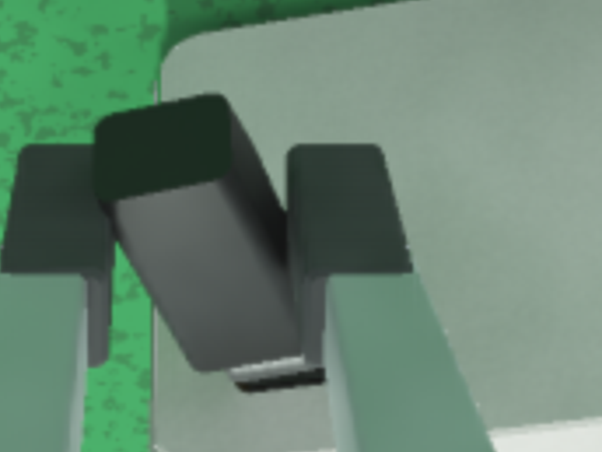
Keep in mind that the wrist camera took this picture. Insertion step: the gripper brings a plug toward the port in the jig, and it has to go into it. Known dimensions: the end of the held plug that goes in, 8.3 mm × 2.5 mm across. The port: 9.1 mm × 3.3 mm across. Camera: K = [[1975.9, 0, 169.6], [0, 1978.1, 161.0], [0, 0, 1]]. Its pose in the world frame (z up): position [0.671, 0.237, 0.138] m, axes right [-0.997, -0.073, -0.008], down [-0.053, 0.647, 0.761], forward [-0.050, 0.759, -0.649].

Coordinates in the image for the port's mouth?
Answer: (286, 372)
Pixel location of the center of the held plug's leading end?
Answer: (275, 364)
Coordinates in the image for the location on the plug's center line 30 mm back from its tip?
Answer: (169, 161)
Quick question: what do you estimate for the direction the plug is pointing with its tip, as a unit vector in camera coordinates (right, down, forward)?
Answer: [0.29, 0.56, 0.77]
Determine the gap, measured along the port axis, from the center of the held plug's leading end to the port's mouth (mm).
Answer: 1 mm
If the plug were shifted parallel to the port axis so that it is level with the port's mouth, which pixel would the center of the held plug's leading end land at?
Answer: (278, 374)
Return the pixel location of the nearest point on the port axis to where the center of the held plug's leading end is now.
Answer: (283, 362)
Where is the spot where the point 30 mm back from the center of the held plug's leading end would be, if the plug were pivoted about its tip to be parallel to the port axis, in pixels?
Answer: (195, 131)
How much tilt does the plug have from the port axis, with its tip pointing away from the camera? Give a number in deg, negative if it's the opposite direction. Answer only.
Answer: 3
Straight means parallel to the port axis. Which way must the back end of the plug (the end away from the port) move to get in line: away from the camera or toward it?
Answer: Away from the camera
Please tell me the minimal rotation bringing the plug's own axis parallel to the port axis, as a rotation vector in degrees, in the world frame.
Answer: [4, 1, -4]
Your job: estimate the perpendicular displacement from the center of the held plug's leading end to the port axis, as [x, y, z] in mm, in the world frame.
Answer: [-0.6, -0.2, -0.1]
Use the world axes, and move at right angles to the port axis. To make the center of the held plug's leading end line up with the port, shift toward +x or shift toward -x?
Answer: -x
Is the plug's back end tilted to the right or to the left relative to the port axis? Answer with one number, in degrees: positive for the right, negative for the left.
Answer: -5
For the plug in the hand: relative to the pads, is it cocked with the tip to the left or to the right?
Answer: right
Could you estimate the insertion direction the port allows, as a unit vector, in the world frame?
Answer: [-0.30, 0.95, 0.00]
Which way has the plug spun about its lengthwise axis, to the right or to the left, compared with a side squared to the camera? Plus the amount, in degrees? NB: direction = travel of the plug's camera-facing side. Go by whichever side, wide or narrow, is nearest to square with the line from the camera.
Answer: left, 21°
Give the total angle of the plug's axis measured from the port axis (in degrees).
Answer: 6°
